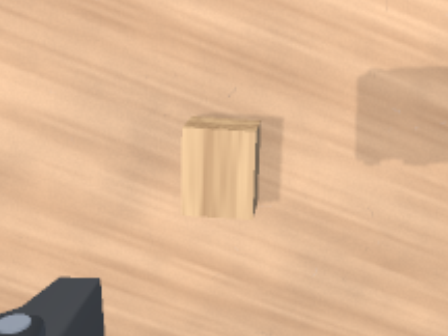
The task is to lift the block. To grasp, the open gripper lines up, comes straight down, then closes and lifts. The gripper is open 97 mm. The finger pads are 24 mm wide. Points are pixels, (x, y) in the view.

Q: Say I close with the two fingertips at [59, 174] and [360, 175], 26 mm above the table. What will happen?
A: The fingers miss it, and close on air.
